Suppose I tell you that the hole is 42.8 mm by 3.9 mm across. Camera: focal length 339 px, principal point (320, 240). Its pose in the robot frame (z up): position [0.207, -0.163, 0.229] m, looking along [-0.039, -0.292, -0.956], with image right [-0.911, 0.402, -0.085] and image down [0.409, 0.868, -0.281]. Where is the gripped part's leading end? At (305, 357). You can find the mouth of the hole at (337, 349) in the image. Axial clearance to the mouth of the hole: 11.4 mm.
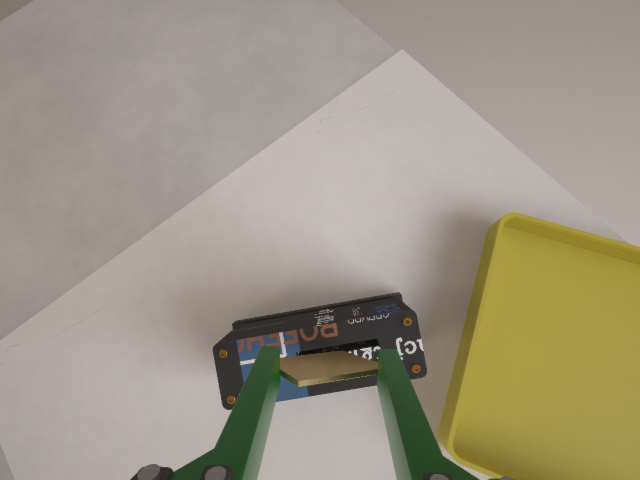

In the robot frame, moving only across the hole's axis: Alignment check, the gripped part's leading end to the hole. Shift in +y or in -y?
+y
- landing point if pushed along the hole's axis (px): (307, 349)
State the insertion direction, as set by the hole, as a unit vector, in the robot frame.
[-0.07, -0.27, -0.96]
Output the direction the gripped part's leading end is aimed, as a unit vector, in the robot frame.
[0.42, -0.33, -0.84]
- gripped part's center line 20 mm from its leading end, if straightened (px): (301, 372)
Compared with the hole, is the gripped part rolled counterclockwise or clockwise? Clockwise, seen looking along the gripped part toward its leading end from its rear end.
clockwise
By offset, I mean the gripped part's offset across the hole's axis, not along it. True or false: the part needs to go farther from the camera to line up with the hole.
False
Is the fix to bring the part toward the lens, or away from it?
Toward the lens, 2 mm.
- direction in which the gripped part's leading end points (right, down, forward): [-0.45, 0.12, 0.89]
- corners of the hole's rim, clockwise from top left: (296, 352), (377, 338), (379, 345), (297, 359)
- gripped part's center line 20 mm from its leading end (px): (324, 365)
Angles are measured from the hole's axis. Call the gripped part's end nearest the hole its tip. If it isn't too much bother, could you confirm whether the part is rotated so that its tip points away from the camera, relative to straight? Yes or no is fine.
Yes
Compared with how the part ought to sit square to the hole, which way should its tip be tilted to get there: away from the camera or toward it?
Toward it
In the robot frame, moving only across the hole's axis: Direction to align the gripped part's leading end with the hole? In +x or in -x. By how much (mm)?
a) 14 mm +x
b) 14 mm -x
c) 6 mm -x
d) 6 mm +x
b
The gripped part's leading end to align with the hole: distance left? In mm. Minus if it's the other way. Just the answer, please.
-15
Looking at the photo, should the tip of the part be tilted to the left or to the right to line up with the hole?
To the right.
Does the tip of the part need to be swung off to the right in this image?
Yes.
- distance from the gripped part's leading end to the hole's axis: 16 mm
